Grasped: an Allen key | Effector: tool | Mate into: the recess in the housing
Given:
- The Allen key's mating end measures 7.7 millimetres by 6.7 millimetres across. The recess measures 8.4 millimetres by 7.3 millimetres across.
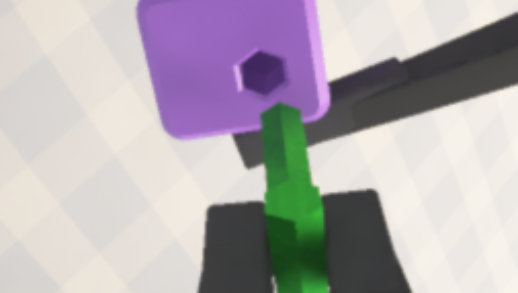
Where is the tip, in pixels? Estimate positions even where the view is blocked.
[281, 119]

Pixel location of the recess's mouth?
[262, 75]

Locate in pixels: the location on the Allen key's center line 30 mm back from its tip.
[296, 244]

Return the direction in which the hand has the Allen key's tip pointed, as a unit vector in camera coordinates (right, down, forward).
[-0.07, -0.49, 0.87]

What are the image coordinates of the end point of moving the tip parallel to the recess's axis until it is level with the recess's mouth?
[280, 109]

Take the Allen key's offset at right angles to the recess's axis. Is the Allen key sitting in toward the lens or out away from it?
out

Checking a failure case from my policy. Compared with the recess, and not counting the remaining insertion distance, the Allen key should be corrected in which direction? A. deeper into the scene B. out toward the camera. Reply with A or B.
B

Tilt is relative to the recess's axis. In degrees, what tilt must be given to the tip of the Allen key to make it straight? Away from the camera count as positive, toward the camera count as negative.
+8°

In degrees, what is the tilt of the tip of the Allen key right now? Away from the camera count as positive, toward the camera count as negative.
-8°

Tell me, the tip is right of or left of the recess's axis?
Right

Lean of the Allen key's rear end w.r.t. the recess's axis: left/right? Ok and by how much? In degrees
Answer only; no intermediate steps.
Right, 1°

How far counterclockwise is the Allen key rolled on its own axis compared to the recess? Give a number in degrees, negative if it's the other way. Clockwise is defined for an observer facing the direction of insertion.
-4
